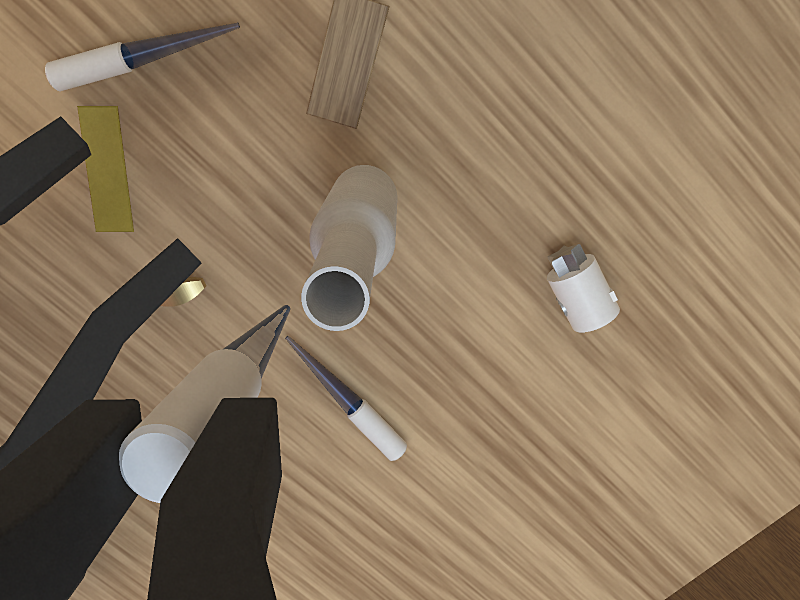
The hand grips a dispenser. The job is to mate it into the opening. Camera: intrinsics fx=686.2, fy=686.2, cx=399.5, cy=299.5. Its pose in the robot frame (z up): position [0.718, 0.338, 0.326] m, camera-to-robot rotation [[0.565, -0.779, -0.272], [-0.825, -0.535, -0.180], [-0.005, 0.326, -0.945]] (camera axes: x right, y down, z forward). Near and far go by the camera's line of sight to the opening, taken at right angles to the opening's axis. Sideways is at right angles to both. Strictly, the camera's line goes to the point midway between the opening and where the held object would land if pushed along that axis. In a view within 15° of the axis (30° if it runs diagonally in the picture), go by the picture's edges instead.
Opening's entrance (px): (335, 299)
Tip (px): (286, 308)
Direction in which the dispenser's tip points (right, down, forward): [0.05, -0.25, 0.97]

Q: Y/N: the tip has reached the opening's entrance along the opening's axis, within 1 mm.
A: No
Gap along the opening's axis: 5.3 mm
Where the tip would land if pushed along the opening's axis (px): (289, 302)
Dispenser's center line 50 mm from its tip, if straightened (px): (248, 389)

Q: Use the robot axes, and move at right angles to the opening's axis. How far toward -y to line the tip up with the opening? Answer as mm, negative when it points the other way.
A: 10.4

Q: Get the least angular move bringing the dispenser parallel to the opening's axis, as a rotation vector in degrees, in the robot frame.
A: [5, -2, 0]

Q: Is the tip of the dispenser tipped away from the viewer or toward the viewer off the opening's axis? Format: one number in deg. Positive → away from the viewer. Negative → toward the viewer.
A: 3.3

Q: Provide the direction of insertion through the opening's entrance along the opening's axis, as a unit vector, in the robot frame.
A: [0.00, 0.00, -1.00]

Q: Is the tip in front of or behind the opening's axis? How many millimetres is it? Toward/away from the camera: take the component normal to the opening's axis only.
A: Behind, 6.0 mm

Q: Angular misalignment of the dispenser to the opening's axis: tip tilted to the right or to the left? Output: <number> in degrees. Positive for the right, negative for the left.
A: 4.1
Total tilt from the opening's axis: 5.3°
